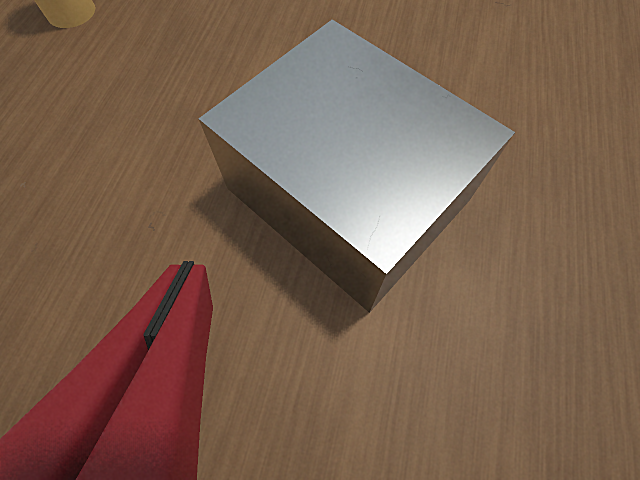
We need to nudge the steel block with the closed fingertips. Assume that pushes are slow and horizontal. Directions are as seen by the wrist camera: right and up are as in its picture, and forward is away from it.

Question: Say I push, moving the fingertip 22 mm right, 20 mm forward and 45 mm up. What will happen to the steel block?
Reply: It slides, and turns clockwise by about 20° (seen from above).
